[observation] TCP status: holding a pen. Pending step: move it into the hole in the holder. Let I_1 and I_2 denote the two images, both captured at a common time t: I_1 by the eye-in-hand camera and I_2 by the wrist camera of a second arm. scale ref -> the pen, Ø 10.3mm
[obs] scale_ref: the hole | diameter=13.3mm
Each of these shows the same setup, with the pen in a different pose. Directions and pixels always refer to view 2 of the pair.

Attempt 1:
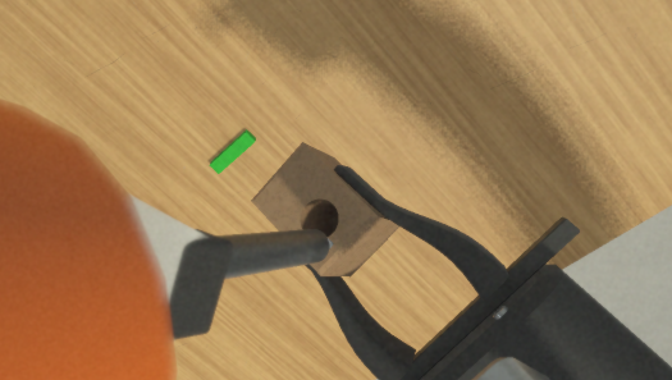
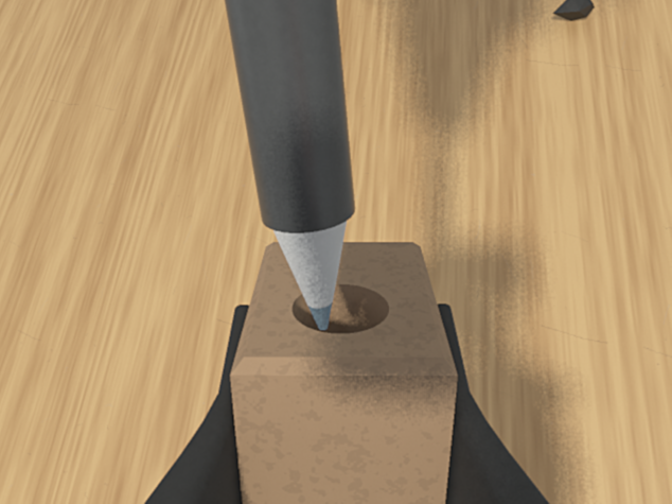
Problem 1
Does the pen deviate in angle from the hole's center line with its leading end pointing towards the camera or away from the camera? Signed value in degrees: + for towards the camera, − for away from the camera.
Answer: -2.2

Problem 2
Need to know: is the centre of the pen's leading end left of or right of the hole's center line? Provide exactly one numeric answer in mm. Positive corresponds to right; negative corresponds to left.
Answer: -2
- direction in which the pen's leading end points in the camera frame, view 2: [0.10, 0.89, 0.45]
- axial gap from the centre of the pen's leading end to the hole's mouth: 3 mm

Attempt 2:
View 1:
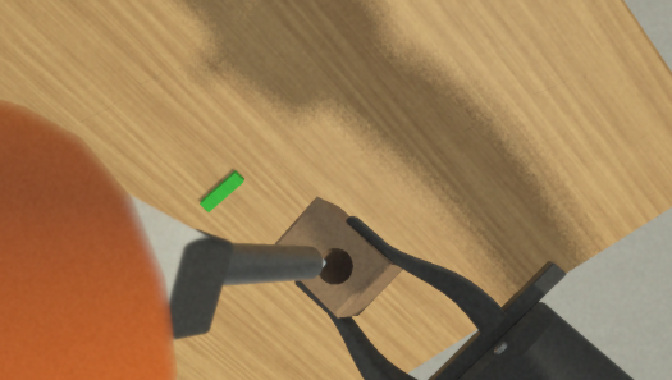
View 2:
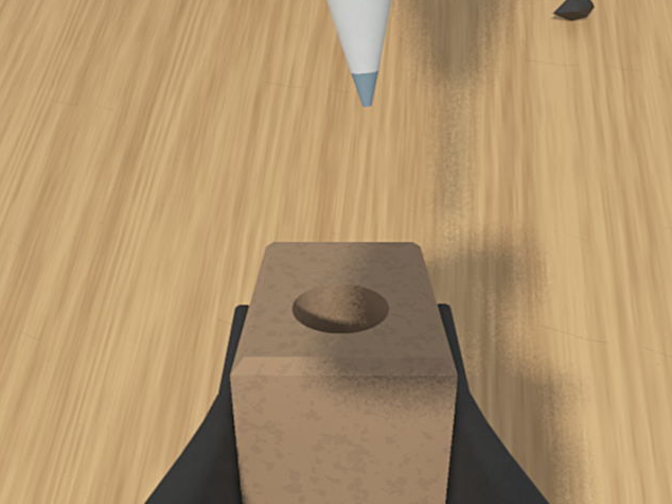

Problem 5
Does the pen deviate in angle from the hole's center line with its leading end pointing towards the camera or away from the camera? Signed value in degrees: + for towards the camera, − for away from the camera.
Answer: 0.9

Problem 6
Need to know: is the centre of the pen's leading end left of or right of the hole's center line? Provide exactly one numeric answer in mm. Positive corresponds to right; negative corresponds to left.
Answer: 3
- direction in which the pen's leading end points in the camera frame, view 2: [0.09, 0.91, 0.40]
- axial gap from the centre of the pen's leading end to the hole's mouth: 28 mm

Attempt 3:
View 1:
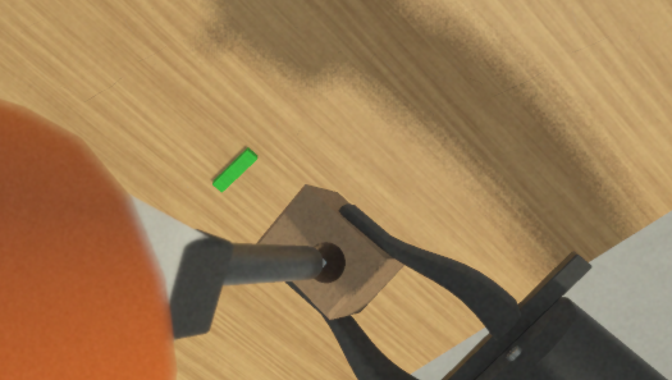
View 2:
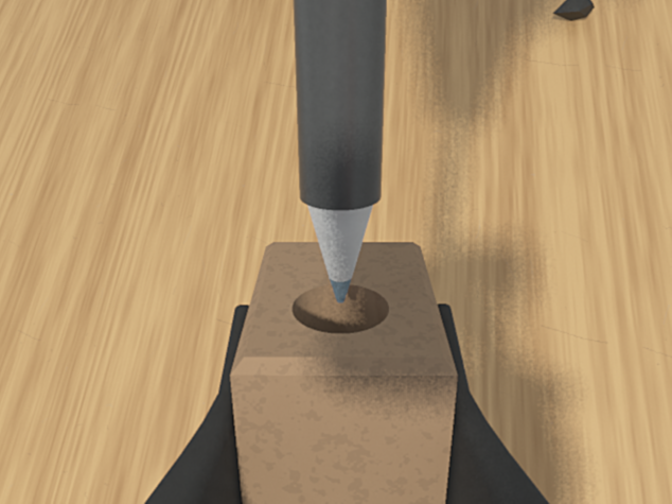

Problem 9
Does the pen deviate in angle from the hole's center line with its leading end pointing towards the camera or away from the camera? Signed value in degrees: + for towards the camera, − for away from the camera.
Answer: 0.0

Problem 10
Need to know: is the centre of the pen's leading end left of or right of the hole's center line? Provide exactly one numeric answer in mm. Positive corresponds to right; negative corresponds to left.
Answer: 0
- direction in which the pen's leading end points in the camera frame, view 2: [0.01, 0.91, 0.42]
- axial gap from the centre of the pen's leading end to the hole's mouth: 1 mm

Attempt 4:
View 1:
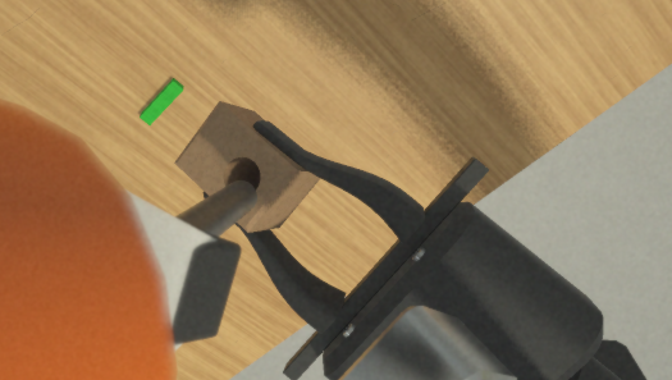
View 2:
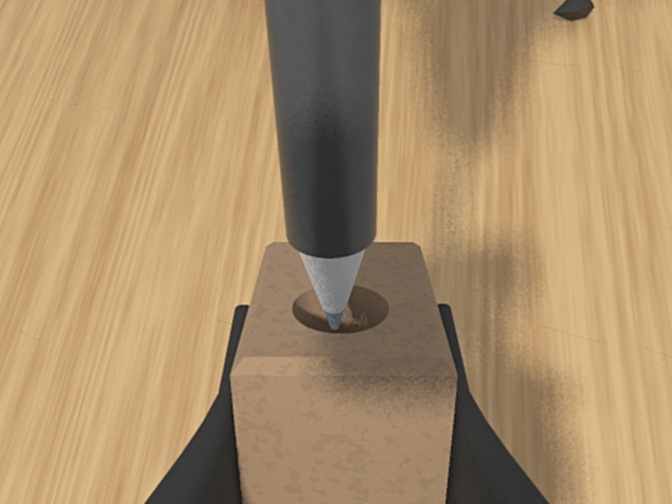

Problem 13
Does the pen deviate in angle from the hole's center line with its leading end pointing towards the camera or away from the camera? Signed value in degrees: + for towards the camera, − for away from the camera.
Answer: -12.5

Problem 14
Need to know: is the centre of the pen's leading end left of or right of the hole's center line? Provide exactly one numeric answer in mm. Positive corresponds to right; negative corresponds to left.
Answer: -1
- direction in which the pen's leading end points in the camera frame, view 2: [0.03, 0.79, 0.61]
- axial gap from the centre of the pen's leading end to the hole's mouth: 0 mm

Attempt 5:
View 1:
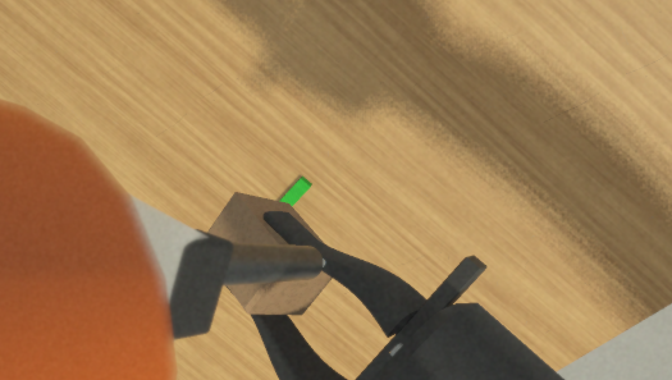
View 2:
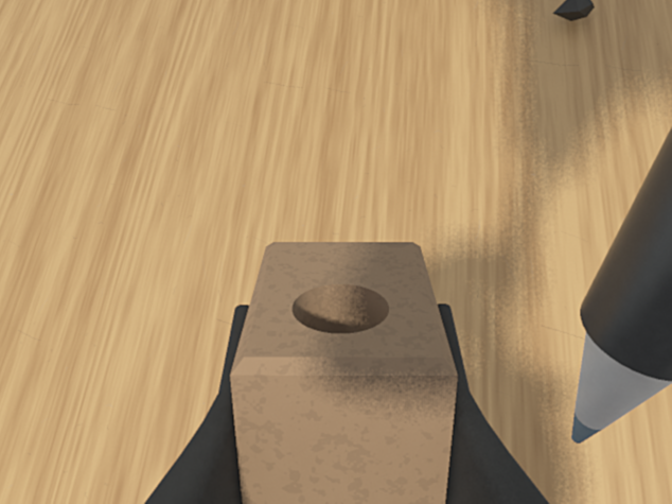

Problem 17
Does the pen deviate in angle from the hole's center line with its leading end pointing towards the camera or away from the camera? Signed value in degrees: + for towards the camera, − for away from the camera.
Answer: -12.2

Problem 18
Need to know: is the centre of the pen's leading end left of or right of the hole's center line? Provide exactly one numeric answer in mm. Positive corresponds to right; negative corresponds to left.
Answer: 27
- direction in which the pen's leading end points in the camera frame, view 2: [-0.11, 0.78, 0.62]
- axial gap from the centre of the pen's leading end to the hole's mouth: 0 mm
